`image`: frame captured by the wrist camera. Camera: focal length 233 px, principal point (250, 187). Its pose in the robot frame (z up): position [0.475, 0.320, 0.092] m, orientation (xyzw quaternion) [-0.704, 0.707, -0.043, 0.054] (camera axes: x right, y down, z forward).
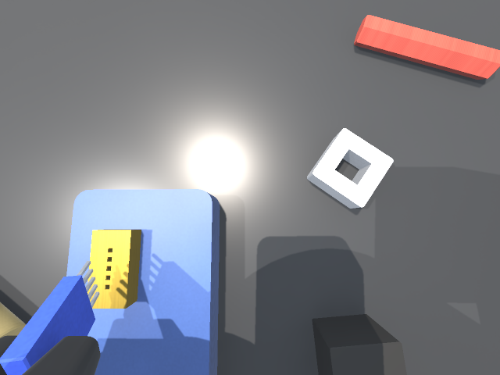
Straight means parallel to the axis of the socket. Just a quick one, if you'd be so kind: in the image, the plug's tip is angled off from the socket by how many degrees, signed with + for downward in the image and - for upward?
-32°

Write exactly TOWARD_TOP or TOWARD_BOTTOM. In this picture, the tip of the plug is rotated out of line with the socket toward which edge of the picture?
TOWARD_TOP

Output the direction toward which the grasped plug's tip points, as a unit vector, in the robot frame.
[0.51, 0.17, -0.85]

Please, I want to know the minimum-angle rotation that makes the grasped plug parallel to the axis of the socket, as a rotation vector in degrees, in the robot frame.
[-10, 31, 0]

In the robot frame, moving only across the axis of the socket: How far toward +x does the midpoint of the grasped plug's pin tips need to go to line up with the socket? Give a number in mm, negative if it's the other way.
0.9

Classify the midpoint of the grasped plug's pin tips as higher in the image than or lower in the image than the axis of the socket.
Lower

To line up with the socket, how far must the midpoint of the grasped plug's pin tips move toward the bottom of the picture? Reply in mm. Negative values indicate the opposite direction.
-1.1
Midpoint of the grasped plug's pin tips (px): (93, 278)
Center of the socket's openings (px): (108, 268)
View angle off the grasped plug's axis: 47°
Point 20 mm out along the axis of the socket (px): (47, 289)
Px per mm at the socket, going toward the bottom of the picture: 3.5
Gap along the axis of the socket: 7.2 mm
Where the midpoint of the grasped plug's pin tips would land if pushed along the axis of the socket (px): (110, 271)
